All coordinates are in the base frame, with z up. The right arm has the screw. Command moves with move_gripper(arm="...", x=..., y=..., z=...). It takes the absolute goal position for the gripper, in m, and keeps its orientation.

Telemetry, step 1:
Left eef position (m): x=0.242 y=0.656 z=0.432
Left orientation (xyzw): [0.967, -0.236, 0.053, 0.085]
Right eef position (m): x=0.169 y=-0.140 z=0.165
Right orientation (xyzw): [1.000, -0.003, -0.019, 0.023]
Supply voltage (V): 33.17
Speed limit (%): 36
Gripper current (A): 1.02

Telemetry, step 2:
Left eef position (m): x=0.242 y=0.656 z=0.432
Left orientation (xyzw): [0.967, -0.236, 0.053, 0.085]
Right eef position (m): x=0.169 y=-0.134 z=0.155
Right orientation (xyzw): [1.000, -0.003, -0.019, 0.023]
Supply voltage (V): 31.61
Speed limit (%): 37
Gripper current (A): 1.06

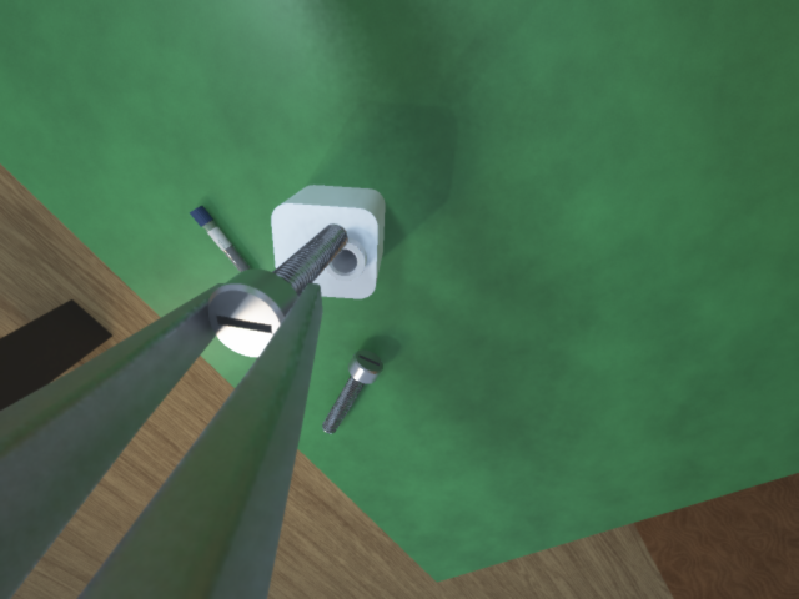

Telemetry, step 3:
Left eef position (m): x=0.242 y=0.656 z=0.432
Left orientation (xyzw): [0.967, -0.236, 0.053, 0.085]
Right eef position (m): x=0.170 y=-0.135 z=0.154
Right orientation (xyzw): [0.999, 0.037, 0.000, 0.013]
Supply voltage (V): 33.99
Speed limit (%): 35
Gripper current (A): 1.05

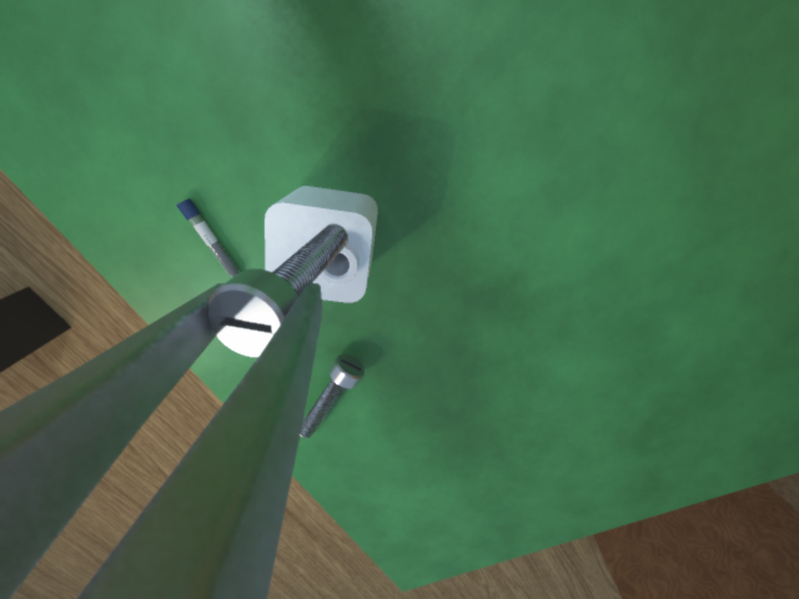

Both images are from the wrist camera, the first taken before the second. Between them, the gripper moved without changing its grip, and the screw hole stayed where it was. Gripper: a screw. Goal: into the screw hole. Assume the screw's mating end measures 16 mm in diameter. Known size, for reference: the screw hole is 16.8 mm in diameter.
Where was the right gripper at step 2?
x=0.169 y=-0.134 z=0.155
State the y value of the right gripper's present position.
-0.135
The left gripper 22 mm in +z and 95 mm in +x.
move_gripper(arm="left", x=0.337, y=0.656, z=0.454)
